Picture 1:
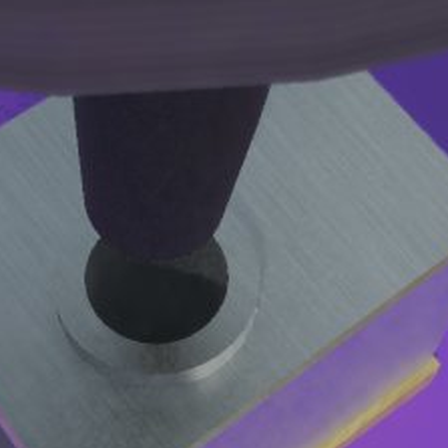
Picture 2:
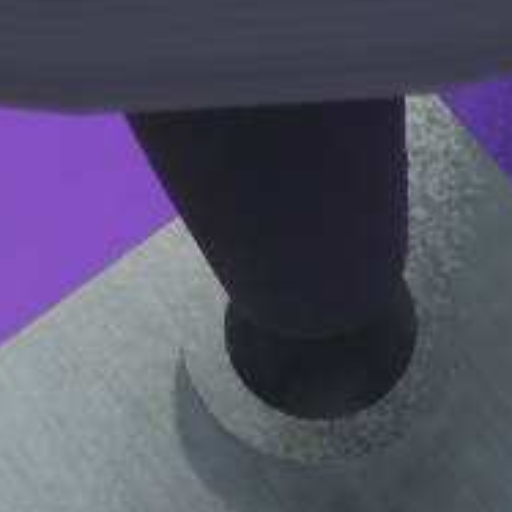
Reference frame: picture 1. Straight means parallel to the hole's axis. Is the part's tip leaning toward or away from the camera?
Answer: It's leaning away from the camera.

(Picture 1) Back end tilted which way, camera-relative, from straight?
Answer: Toward the camera.

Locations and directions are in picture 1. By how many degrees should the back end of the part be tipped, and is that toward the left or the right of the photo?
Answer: 4°, toward the left.

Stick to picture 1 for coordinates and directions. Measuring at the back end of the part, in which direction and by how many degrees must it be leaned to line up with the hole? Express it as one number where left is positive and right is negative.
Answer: +4°

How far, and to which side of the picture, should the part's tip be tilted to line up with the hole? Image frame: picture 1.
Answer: 4° to the right
